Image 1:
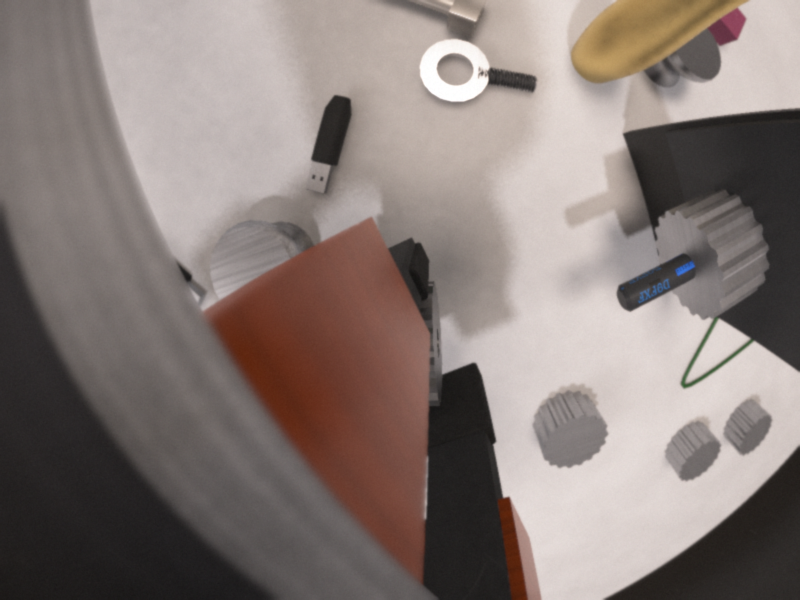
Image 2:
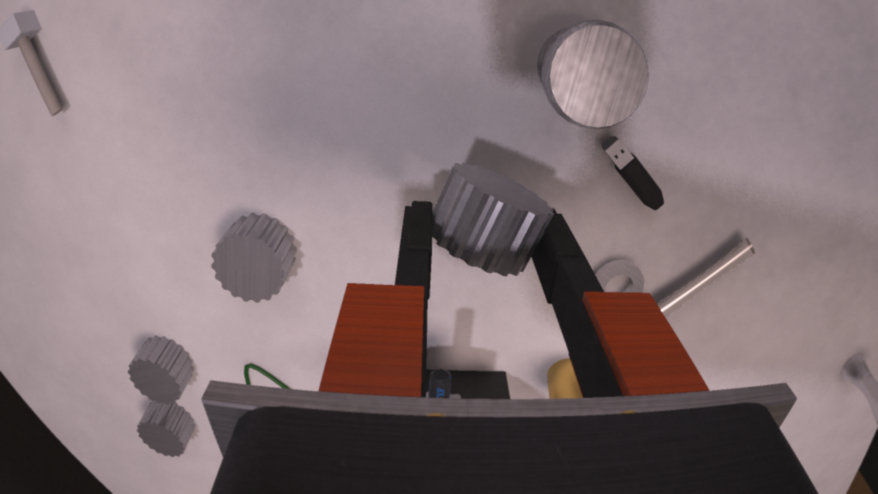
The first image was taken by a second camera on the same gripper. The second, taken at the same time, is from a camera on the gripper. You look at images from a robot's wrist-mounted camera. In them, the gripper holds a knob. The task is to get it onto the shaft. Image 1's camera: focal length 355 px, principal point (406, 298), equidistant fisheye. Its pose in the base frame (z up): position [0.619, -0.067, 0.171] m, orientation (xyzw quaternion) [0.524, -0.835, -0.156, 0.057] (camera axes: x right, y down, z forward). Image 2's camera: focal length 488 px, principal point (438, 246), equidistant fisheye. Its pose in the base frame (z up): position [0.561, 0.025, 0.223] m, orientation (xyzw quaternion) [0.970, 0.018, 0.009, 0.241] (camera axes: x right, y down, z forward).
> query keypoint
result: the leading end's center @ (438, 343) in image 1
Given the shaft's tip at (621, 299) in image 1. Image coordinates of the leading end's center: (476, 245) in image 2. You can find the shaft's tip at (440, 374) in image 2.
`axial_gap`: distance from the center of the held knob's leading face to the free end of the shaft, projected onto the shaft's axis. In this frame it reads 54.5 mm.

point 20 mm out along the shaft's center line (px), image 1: (562, 327)
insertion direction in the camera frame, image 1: [0.90, -0.39, -0.20]
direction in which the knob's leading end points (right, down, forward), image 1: [0.99, -0.06, -0.15]
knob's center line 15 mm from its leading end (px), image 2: (495, 206)
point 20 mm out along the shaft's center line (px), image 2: (443, 333)
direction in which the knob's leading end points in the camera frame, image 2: [-0.38, 0.84, 0.38]
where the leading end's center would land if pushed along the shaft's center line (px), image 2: (463, 368)
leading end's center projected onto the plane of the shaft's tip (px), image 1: (609, 269)
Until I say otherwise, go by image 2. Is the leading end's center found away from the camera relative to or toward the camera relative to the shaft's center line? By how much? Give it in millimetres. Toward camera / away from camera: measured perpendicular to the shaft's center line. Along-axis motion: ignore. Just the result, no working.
4.5 mm away
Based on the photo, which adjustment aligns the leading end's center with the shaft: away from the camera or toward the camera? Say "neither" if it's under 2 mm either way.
toward
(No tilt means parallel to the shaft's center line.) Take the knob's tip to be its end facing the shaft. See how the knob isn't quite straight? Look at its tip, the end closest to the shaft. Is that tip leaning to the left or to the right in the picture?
Left
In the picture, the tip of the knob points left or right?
left
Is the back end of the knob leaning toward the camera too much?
No
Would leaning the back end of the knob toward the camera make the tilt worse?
No
